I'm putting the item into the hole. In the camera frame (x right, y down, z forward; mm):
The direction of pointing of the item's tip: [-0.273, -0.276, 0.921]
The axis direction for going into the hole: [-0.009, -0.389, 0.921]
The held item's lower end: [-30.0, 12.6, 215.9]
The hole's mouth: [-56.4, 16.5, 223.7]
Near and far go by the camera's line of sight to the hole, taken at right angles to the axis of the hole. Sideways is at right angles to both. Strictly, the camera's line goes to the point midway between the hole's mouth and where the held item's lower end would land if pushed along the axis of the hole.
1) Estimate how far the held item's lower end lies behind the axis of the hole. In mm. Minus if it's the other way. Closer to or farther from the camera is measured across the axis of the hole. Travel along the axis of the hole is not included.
-16.3

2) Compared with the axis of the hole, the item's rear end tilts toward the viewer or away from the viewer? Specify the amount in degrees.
Toward, 12°

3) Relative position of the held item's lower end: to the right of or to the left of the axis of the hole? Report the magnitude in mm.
Right, 21.7 mm

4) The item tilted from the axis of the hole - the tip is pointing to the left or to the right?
Left
